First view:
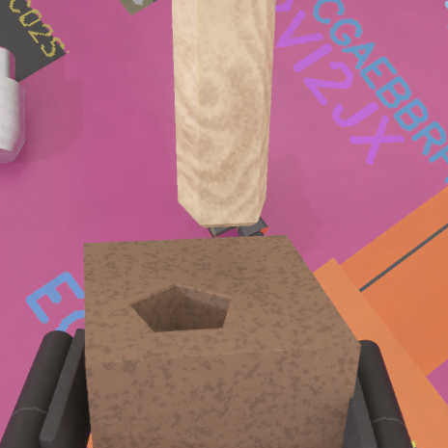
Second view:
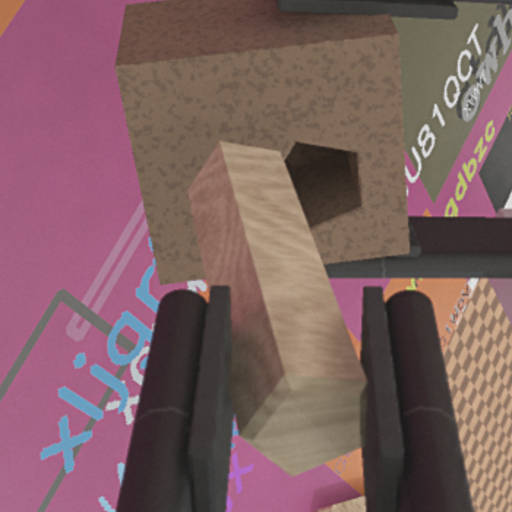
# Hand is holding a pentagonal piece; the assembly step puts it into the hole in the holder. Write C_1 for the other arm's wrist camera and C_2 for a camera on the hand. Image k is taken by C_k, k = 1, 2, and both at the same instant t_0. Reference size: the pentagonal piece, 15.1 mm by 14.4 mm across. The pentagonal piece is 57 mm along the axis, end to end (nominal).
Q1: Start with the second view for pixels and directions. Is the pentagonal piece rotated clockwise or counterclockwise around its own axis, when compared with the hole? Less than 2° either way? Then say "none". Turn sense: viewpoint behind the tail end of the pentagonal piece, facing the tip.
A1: clockwise
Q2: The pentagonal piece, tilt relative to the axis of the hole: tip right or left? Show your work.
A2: Tip at (238, 180)
50 mm back along its center line: (299, 387)
If it were straight, that would be at (253, 383)
The difference has a component of 45.3 px right
At about 8.8 px/mm, that's 45.3 / 8.8 = 5.1 mm
Its tail end leans asin(5.1 / 50) = 6° that way, so its tip points left
=> left
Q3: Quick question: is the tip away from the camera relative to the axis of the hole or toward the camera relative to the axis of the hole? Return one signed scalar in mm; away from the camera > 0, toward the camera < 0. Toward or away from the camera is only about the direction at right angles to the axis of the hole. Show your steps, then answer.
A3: The second view: tip at (238, 180), hole at (317, 185)
The first view: tip at (223, 212), hole at (183, 307)
Let g be the gap along the axis, d the offset away from the second view's camera, and s the offset to the right in the second view
s ≈ -12.2 mm
In the second view it looks -3.1 mm out along the axis: 0.47 g + 0.88 d + 0.06 s = -3.1
In the first view it looks 16.2 mm out along the axis: 0.89 g - 0.06 d - 0.46 s = 16.2
Solving: g = 11.3 mm, d = -8.7 mm
=> -8.7
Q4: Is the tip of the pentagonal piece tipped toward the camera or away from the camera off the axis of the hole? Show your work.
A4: Tip at (238, 180)
50 mm back along its center line: (299, 387)
If it were straight, that would be at (253, 383)
The difference has a component of 12.6 px away from the camera
At about 6.91 px/mm, that's 12.6 / 6.91 = 1.8 mm
Its tail end leans asin(1.8 / 50) = 2° that way, so its tip points toward the camera
=> toward
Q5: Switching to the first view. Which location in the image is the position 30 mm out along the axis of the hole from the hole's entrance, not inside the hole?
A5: (182, 115)
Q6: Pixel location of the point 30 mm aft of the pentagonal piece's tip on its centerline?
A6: (226, 20)
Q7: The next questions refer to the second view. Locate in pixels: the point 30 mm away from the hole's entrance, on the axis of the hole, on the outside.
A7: (337, 282)
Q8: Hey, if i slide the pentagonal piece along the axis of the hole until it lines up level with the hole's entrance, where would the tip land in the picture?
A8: (236, 148)
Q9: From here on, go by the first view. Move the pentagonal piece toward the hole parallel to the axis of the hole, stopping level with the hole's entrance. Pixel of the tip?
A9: (222, 272)
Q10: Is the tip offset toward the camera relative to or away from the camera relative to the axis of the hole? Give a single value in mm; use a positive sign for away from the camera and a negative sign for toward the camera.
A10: 13.5
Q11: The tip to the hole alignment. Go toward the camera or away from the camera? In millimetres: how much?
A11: toward, 13.5 mm
